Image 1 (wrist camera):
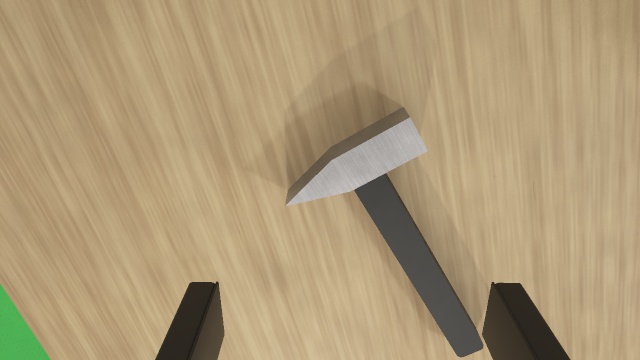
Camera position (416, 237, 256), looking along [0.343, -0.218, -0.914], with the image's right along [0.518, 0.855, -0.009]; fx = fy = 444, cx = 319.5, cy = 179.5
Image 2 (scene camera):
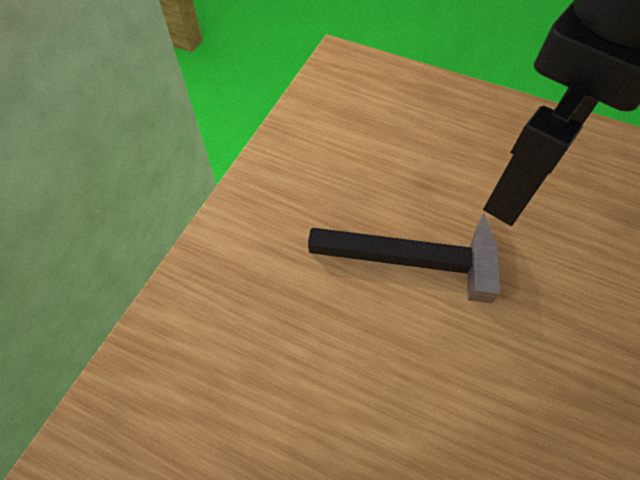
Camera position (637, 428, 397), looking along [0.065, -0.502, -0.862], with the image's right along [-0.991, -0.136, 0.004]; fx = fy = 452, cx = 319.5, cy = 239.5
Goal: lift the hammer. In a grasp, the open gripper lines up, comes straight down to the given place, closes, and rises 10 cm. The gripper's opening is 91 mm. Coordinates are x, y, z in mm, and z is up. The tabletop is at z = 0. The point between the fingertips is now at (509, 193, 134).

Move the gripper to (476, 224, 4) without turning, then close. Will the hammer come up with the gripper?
No

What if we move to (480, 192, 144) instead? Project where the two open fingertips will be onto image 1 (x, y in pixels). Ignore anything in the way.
(153, 264) and (455, 265)

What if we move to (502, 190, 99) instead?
(222, 242) and (442, 242)

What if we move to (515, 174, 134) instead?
(189, 340) and (444, 341)

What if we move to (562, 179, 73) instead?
(286, 309) and (462, 310)
